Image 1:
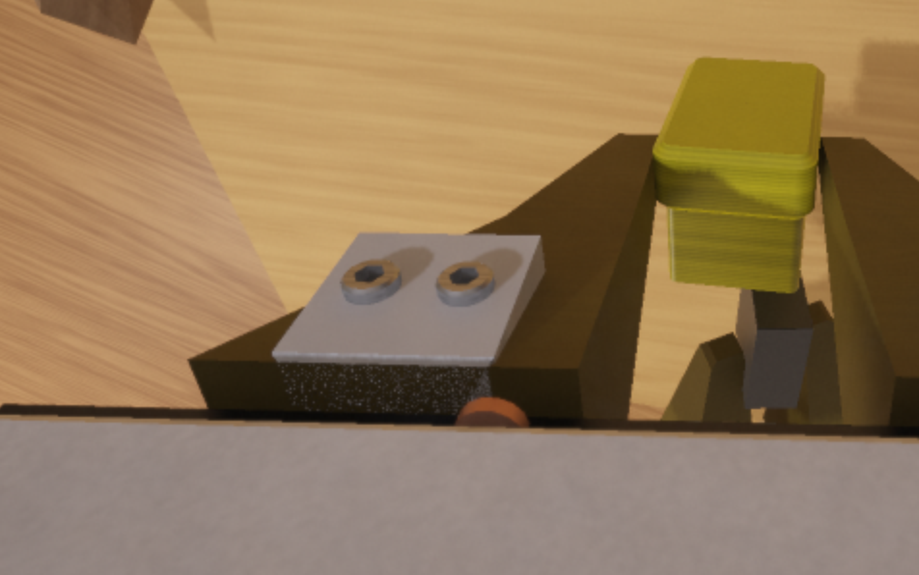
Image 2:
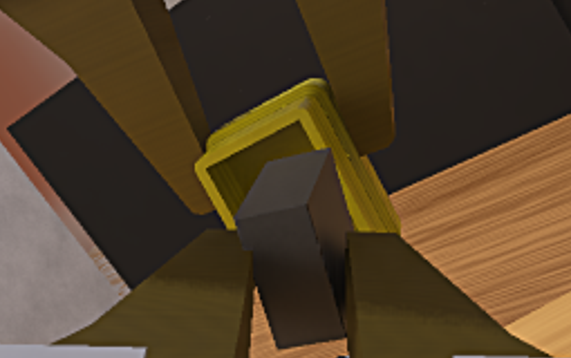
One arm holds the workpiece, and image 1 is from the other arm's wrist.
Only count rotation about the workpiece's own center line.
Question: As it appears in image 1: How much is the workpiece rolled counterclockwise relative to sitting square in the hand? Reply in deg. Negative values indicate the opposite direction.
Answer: -17
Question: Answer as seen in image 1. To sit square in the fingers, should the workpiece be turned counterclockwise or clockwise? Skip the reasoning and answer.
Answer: counterclockwise
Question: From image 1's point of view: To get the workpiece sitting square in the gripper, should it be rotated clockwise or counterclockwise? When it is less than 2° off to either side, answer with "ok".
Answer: counterclockwise
